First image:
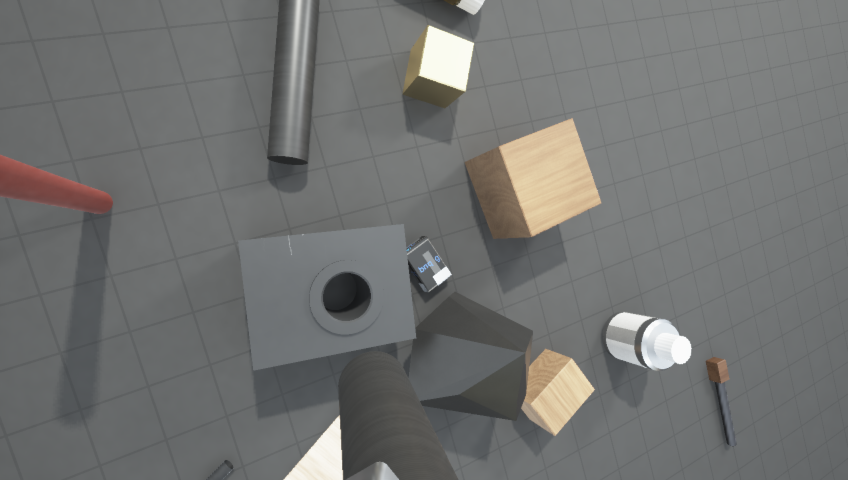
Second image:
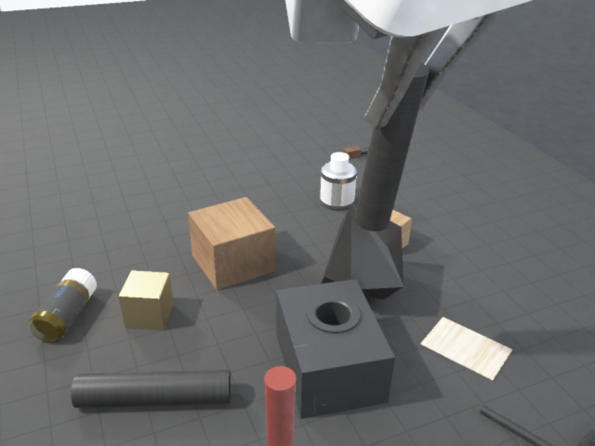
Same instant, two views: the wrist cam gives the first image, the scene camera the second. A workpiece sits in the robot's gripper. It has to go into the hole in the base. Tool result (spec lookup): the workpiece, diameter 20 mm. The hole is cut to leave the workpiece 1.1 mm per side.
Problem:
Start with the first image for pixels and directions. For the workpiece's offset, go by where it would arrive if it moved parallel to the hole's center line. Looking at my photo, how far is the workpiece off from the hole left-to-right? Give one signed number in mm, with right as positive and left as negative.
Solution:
-4.4 mm
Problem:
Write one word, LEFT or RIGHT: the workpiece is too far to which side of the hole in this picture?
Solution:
LEFT
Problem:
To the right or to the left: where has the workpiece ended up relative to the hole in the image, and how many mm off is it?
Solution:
To the left, 4.4 mm
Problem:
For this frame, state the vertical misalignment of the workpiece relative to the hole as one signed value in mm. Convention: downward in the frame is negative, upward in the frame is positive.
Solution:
-17.6 mm
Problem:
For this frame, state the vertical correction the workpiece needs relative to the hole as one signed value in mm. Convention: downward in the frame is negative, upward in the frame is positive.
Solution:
+17.6 mm
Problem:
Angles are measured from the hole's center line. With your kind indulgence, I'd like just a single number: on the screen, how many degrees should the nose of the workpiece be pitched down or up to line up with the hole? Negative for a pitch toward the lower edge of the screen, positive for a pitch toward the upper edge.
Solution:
-4°
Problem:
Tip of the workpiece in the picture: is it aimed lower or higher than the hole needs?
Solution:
higher
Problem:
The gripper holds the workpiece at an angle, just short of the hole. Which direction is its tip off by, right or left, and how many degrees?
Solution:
Right, 7 degrees
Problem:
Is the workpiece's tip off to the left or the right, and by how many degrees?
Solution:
The right, 7°
